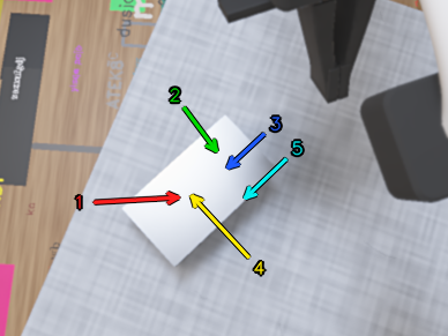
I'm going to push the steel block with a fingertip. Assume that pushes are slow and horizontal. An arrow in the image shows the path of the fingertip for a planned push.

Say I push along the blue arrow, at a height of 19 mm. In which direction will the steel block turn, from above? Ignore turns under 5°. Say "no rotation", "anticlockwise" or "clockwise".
no rotation
